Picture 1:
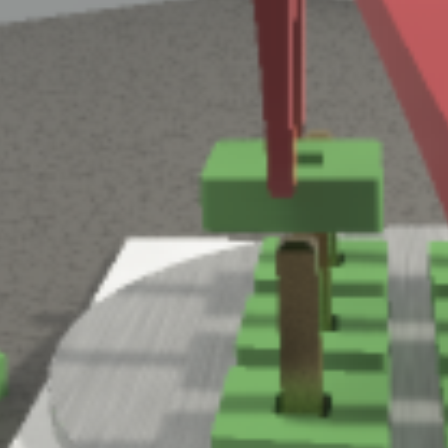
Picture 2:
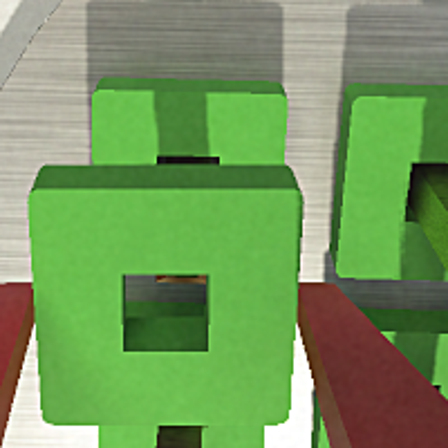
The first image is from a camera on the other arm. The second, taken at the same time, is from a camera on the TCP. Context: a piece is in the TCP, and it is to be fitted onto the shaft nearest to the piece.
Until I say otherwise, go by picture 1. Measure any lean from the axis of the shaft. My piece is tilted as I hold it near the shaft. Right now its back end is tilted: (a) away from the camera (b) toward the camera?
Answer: a
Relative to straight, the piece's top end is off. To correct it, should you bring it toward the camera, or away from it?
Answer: toward
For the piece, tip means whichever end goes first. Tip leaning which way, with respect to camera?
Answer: Toward the camera.
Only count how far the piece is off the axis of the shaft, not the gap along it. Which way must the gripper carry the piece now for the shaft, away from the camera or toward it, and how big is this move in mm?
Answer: Away from the camera, 3 mm.
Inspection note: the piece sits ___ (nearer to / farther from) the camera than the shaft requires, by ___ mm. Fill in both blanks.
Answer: Nearer to, 3 mm
